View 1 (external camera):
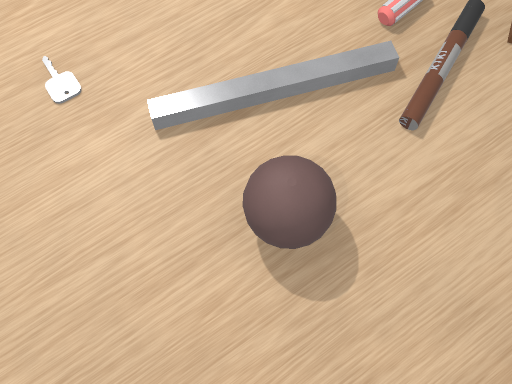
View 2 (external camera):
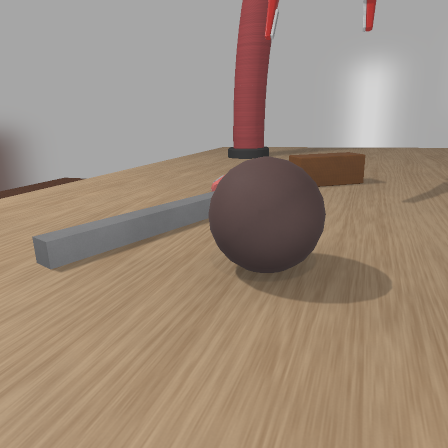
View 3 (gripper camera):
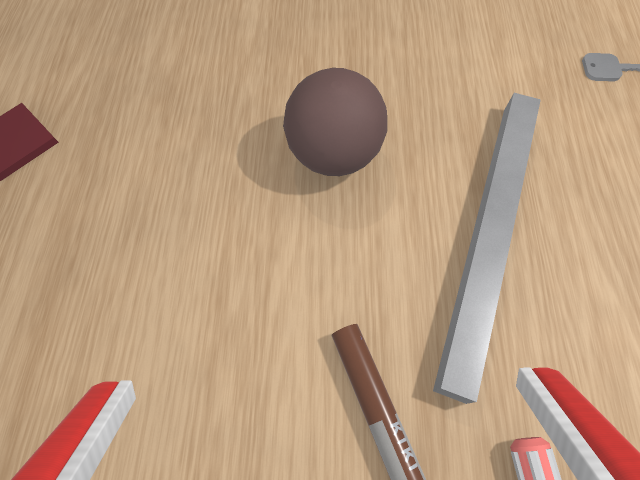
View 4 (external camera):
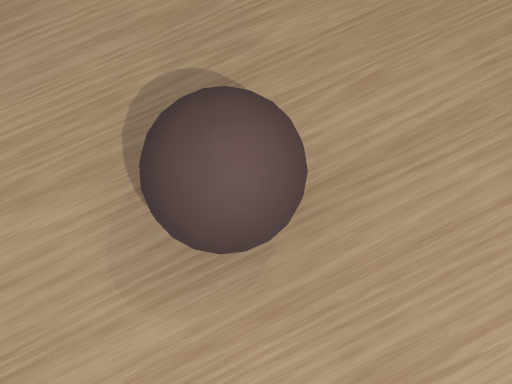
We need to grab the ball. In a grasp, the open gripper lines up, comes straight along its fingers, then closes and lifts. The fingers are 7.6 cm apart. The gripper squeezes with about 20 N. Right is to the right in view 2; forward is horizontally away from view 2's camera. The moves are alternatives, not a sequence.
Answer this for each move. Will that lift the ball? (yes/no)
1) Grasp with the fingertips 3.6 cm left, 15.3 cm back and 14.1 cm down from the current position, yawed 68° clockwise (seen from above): no
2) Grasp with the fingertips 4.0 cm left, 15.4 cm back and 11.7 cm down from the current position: no
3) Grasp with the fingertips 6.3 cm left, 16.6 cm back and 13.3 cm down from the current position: yes
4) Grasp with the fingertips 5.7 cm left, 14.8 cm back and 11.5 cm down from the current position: yes
